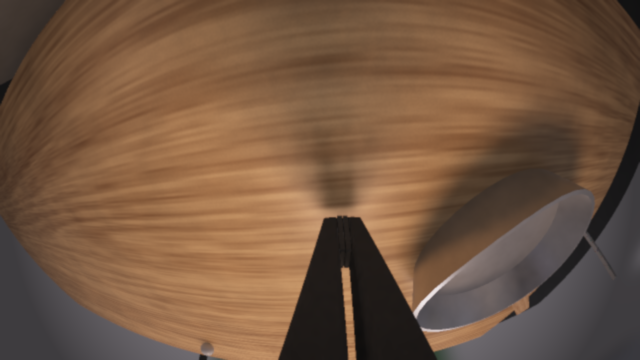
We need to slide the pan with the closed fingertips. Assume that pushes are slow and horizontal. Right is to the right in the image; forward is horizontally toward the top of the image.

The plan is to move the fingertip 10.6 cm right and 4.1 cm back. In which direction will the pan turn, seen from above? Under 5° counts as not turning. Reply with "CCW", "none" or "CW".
none
